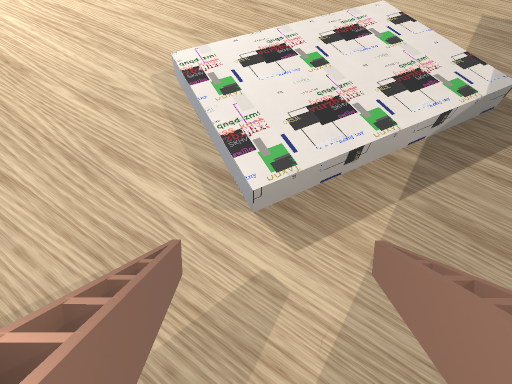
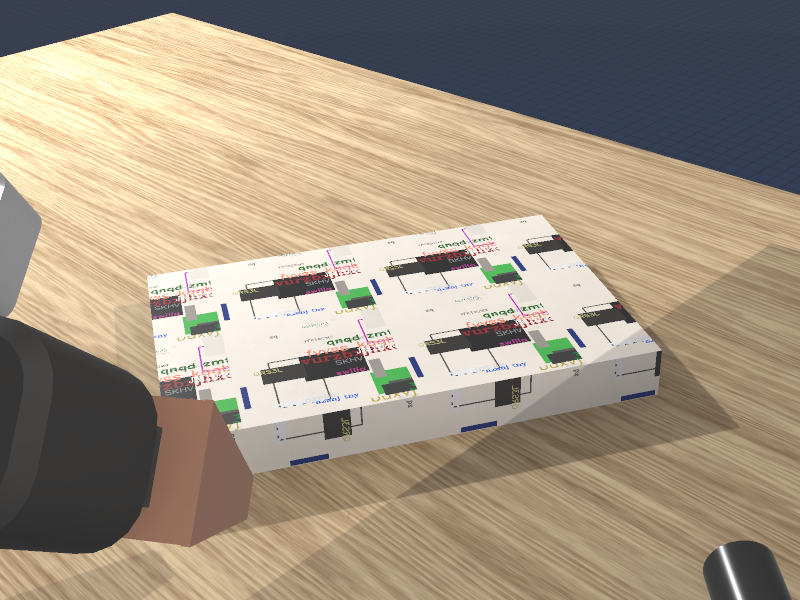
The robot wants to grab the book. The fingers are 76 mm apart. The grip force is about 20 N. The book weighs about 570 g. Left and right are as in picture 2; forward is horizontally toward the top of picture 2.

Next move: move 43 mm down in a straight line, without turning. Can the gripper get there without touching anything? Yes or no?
No
